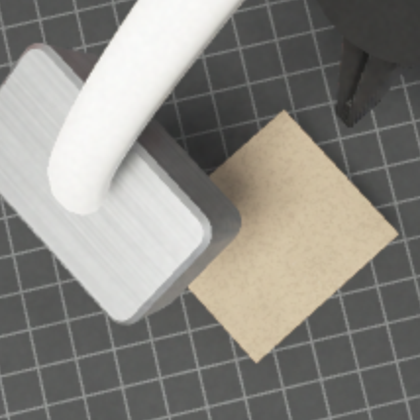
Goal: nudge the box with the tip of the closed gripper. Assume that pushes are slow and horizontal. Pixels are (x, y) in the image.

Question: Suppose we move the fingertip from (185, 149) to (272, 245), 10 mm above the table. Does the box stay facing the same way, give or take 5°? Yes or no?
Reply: Yes
